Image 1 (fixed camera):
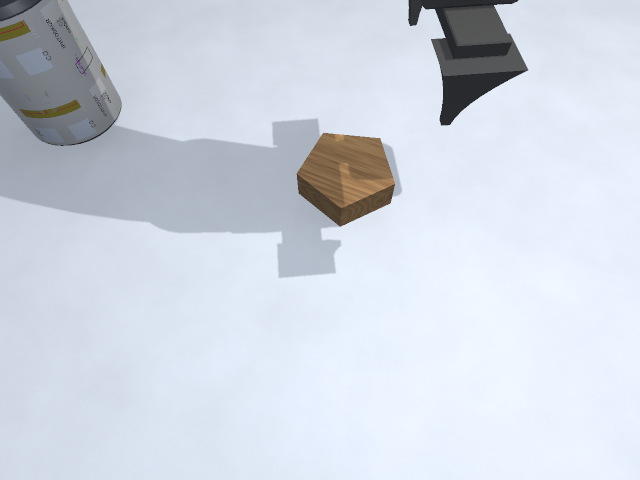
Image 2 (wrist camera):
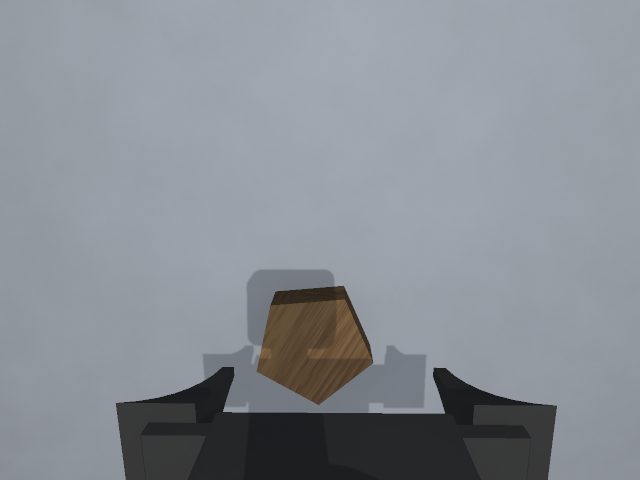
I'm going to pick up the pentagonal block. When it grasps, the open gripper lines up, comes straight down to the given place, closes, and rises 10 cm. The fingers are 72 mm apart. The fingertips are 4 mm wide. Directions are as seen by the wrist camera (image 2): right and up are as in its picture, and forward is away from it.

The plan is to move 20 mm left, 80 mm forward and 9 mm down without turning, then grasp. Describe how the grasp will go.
The fingers miss it, and close on air.
